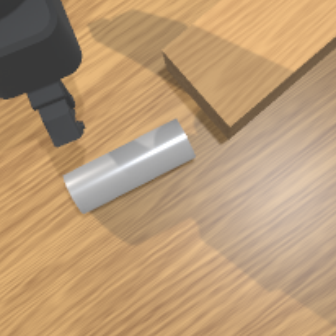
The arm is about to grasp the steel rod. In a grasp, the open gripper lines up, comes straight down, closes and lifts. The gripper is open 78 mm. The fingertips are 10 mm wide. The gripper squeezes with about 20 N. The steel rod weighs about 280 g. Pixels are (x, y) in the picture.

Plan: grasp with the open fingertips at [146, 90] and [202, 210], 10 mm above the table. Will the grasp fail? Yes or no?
No
